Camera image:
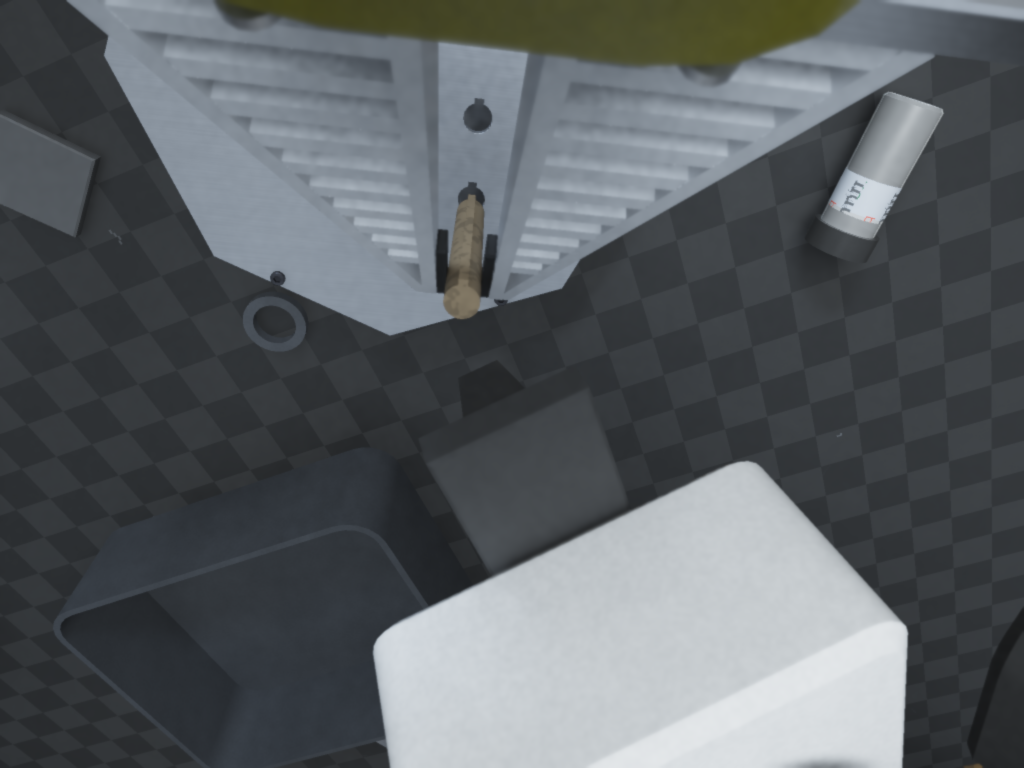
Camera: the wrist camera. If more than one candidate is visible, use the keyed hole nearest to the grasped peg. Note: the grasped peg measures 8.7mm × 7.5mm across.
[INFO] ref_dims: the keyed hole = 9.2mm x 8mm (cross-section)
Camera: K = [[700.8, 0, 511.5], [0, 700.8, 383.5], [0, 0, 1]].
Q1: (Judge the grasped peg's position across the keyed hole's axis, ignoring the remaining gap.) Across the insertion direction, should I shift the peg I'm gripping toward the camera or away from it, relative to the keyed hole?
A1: I should shift it away from the camera.
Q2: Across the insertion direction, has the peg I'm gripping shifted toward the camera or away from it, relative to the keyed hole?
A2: It has shifted toward the camera.
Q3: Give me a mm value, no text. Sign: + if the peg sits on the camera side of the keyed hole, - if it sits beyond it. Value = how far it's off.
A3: 3
